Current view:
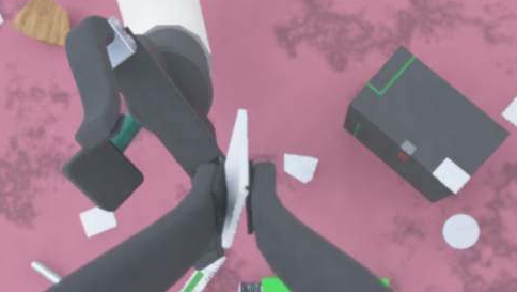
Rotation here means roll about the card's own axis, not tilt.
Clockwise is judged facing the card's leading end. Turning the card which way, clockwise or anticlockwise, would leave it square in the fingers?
clockwise
